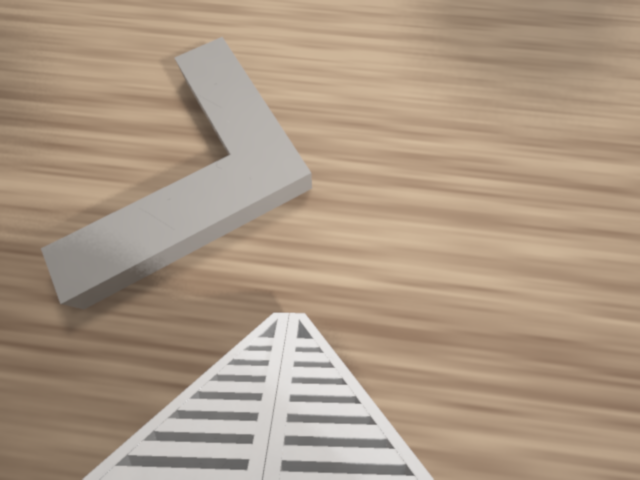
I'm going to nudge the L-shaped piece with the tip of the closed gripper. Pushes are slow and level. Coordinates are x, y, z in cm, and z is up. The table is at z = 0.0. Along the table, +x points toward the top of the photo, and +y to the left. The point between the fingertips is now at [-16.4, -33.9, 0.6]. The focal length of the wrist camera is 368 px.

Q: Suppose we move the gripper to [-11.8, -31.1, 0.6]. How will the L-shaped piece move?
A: It slides along with almost no turn.
